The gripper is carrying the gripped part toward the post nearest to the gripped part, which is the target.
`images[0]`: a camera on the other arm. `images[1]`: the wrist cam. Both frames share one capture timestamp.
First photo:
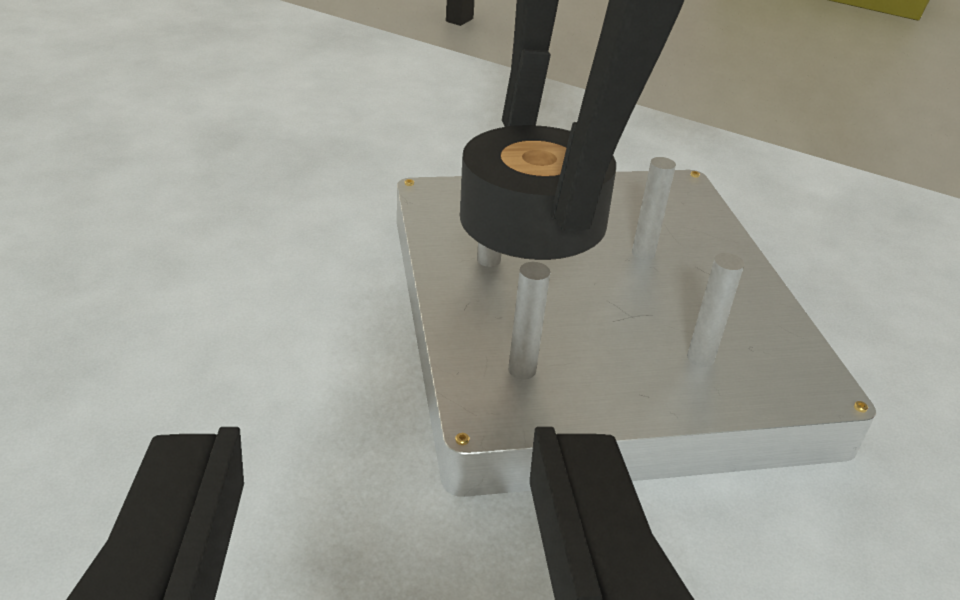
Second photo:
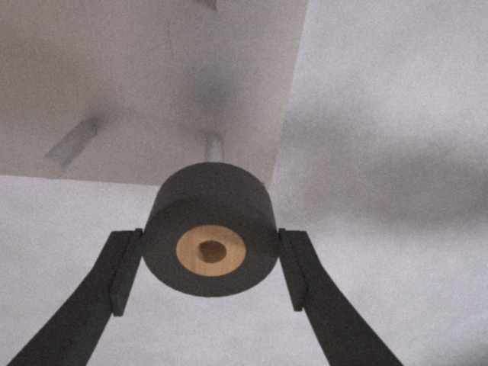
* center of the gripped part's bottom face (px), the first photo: (533, 221)
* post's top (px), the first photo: (535, 270)
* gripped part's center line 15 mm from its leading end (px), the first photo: (537, 174)
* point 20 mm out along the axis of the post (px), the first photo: (542, 214)
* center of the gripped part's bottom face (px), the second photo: (214, 212)
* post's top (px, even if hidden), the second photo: (214, 181)
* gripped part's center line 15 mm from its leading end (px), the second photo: (212, 240)
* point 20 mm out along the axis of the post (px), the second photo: (214, 210)
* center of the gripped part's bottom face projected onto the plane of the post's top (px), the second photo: (214, 186)
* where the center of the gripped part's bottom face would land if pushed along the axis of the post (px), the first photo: (526, 271)
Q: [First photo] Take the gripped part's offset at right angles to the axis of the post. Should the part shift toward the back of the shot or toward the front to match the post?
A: Toward the back
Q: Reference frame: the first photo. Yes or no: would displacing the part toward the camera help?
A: No
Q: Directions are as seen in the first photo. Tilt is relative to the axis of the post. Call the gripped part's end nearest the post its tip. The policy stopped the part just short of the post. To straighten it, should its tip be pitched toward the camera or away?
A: Its tip should be pitched away from the camera.
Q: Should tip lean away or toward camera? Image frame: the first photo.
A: away
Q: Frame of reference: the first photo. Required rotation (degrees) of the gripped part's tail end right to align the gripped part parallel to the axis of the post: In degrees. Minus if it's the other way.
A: 1
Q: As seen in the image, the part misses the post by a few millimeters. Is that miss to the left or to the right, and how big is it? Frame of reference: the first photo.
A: To the left, 2 mm
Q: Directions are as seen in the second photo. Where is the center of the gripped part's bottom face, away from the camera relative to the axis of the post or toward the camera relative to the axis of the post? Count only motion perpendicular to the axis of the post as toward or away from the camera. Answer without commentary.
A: away
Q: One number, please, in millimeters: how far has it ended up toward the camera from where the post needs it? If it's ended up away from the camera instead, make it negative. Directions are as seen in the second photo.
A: -3 mm
